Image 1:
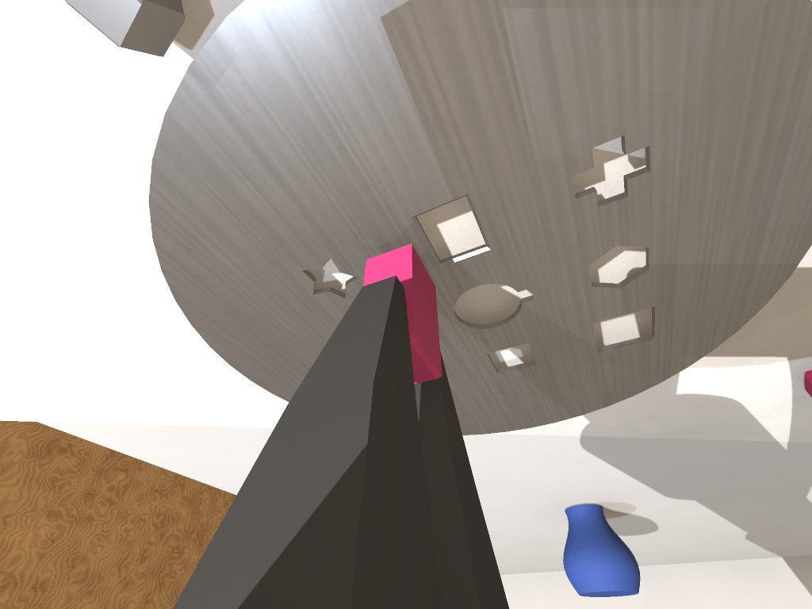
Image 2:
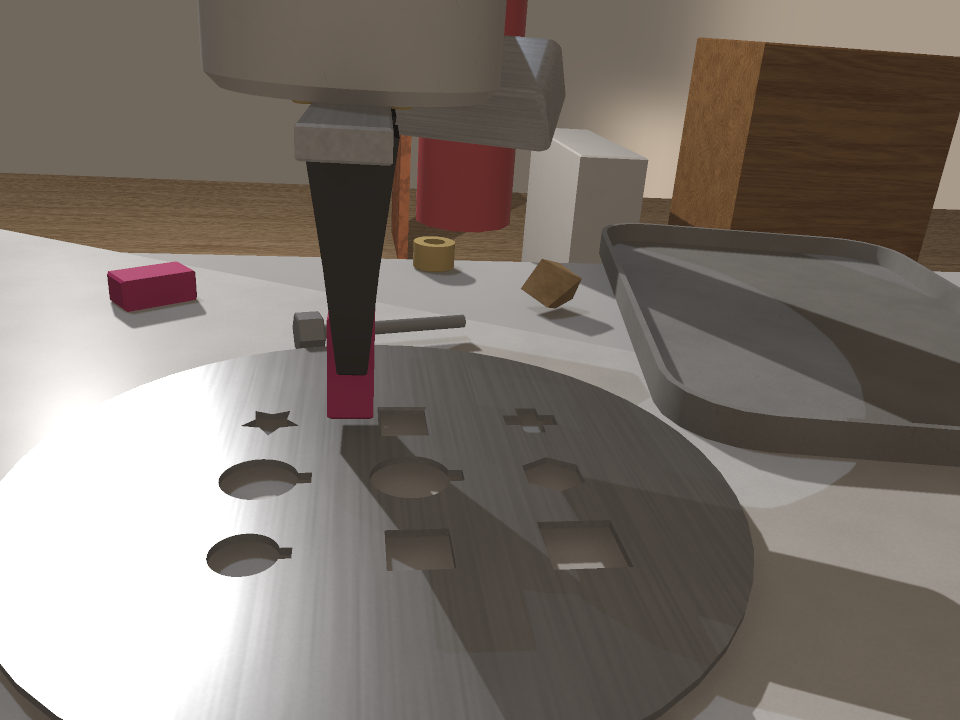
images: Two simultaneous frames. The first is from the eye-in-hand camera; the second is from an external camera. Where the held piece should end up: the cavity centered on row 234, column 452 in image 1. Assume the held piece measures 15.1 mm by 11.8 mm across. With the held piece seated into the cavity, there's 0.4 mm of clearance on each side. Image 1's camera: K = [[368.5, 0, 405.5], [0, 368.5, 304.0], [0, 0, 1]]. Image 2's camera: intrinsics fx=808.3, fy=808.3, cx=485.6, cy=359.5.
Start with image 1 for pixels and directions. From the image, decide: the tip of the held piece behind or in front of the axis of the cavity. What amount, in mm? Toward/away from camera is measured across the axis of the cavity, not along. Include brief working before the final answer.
Image 1: tip at x=402, y=271, cavity at x=452, y=234
Image 2: tip at x=351, y=407, cavity at x=403, y=420
Let g be the gap along the axis, d the offset away from image 1's camera, and s the offset to the right in image 1
s ≈ -12.8 mm
In image 1 it looks 7.0 mm out along the axis: 0.6 g + 0.8 d + 0.09 s = 7.0
In image 2 it looks 3.1 mm out along the axis: 0.89 g - 0.44 d - 0.13 s = 3.1
Solving: g = 4.9 mm, d = 6.6 mm
Answer: Behind, 6.6 mm

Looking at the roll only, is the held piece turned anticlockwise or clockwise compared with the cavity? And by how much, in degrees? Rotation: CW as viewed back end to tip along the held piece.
Clockwise, 2°
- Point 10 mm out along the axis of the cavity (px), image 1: x=456, y=260
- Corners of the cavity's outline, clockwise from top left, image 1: x=415, y=218, x=466, y=197, x=487, y=248, x=440, y=265
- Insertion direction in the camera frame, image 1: [0.00, -0.73, 0.68]
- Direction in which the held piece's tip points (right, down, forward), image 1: [0.00, -0.73, 0.68]
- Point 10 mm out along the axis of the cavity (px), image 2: x=404, y=387
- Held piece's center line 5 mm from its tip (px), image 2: x=351, y=390
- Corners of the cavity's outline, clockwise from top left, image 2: x=380, y=408, x=424, y=407, x=429, y=434, x=381, y=434
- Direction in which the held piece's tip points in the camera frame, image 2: [-0.07, 0.92, 0.38]
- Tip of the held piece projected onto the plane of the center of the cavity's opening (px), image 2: x=351, y=423
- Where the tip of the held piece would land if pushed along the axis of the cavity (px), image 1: x=402, y=258

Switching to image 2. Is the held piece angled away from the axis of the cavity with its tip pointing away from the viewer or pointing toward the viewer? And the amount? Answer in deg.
0°
